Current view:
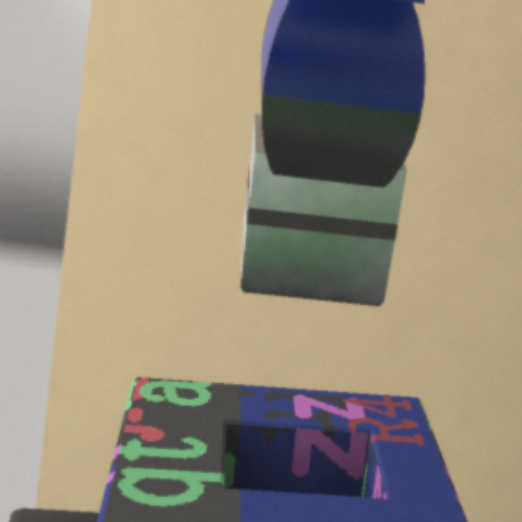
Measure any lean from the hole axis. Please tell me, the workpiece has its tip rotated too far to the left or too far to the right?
Too far to the left.

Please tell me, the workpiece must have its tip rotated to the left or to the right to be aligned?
To the right.

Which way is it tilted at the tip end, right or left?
left

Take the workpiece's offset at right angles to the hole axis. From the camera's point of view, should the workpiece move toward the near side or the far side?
Toward the near side.

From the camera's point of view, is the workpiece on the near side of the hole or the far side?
The far side.

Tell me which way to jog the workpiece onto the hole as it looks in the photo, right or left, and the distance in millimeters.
Right, 1.3 millimeters

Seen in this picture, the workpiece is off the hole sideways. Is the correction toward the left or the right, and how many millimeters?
Toward the right, 1.3 mm

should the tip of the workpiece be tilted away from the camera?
no

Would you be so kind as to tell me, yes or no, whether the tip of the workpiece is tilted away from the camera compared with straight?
Yes
